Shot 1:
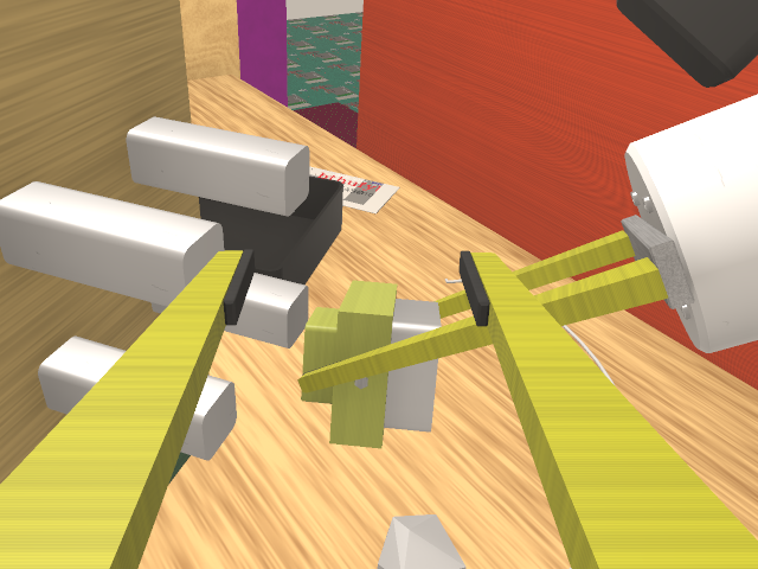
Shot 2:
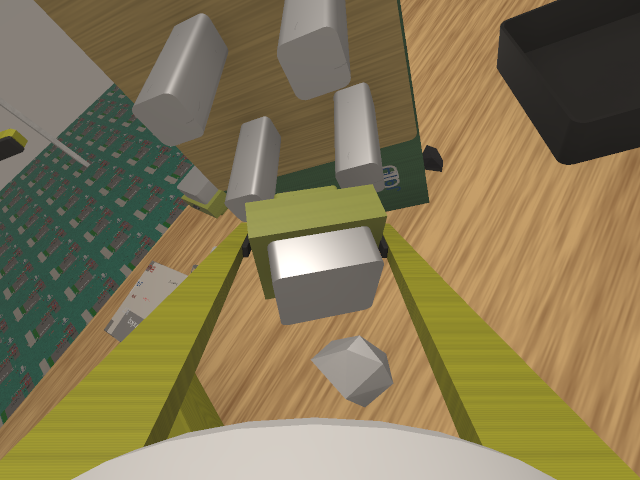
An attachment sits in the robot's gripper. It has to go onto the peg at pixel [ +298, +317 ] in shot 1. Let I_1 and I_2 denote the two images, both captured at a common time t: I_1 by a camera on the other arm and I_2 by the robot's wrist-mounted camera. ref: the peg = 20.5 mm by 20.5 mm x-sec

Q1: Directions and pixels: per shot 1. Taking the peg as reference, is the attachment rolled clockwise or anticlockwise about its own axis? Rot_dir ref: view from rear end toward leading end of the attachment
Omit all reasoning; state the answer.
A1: Clockwise
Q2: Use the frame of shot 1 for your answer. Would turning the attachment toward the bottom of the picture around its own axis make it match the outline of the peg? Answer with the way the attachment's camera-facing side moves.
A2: Yes
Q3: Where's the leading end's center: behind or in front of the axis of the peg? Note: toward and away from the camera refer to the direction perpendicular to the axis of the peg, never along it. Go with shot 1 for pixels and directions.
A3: In front
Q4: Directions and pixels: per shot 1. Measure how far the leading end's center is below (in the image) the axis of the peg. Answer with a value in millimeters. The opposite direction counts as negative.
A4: 11.6
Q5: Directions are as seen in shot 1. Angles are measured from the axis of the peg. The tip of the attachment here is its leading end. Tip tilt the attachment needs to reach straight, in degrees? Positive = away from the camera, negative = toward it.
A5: +10°
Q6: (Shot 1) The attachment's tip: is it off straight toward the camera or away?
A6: Toward, by 10°.
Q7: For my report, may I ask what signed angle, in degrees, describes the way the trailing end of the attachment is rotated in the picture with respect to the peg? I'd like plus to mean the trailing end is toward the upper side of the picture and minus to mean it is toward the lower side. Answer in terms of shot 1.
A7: +10°
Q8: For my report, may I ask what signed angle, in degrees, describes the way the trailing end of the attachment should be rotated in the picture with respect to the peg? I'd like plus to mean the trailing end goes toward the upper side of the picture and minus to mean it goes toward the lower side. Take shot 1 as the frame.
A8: -10°
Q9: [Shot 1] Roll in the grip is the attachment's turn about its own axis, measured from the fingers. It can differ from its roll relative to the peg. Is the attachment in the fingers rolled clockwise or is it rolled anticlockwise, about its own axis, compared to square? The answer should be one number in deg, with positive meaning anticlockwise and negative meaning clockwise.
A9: 1
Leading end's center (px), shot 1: (309, 352)
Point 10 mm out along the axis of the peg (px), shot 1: (321, 323)
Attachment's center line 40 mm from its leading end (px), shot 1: (421, 362)
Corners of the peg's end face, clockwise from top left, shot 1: (308, 282), (308, 323), (287, 352), (286, 310)
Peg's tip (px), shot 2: (360, 181)
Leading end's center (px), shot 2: (306, 211)
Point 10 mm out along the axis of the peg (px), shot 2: (361, 197)
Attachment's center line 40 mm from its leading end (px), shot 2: (325, 285)
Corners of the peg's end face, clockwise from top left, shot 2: (333, 172), (377, 161), (386, 190), (346, 199)
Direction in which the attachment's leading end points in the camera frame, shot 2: [-0.21, -0.77, 0.60]
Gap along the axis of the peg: 15.4 mm
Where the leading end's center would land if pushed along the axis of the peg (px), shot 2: (307, 185)
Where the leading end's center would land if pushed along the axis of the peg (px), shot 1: (269, 341)
